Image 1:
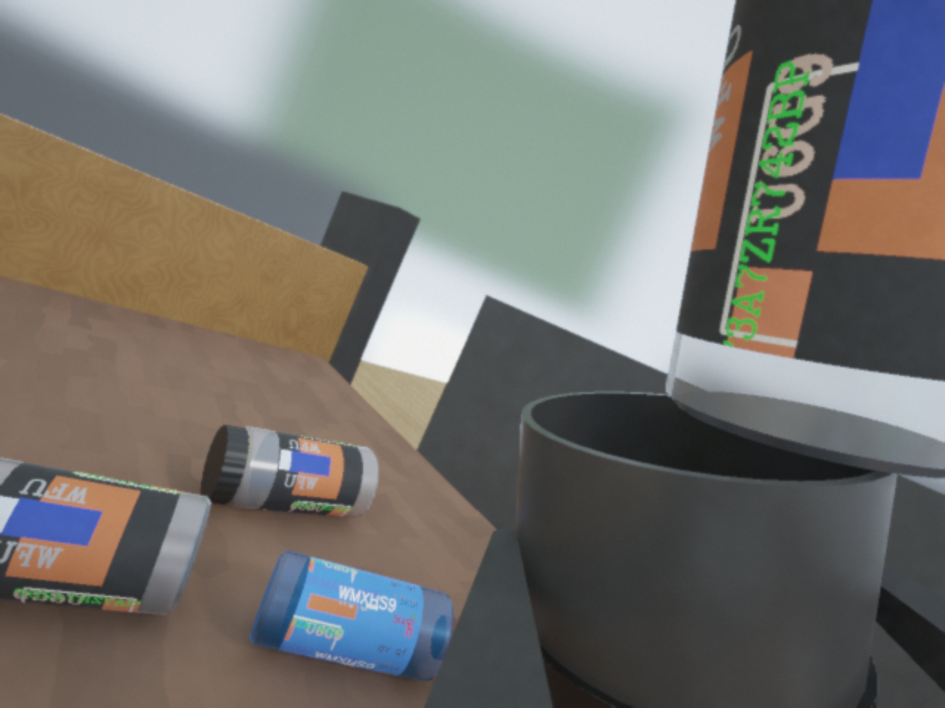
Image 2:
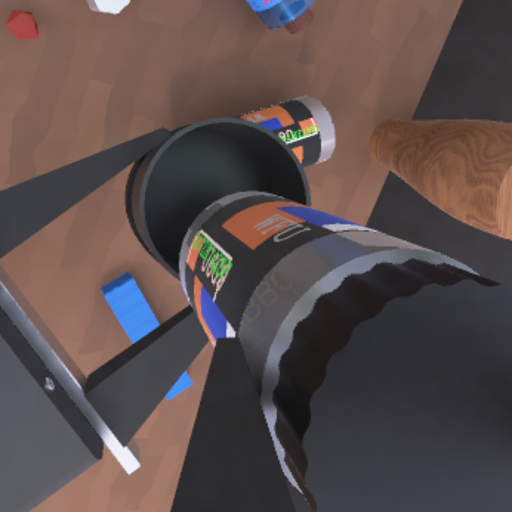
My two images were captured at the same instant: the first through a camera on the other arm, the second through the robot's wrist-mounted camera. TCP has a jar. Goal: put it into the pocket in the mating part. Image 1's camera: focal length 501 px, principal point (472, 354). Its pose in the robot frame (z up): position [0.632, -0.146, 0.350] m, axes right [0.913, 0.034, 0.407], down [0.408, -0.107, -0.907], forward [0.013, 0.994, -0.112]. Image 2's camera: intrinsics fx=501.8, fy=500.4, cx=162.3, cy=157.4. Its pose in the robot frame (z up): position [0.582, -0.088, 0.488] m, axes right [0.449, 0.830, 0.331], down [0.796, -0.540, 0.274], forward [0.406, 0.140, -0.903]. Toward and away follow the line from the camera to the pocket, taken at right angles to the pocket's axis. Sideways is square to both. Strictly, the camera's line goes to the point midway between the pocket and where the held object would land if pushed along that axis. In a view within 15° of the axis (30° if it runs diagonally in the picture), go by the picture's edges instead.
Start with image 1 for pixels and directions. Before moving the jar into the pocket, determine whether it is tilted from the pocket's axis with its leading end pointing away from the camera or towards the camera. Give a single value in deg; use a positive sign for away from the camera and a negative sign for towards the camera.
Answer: 1
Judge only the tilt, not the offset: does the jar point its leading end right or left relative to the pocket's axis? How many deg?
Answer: left, 5°
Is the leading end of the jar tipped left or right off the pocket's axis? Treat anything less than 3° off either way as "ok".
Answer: left
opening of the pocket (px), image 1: (685, 423)
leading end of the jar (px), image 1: (810, 424)
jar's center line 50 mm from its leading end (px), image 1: (880, 123)
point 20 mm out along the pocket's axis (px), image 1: (695, 316)
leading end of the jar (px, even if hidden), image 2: (248, 261)
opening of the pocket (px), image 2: (227, 205)
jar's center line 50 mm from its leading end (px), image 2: (310, 313)
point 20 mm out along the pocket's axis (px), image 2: (244, 209)
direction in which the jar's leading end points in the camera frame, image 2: [-0.13, -0.05, 0.99]
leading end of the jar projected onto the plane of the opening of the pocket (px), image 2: (246, 260)
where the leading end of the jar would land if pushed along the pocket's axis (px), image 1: (808, 436)
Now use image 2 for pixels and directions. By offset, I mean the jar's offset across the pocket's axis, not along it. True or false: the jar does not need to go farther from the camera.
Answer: True
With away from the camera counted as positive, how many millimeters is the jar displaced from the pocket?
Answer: 13.6 mm
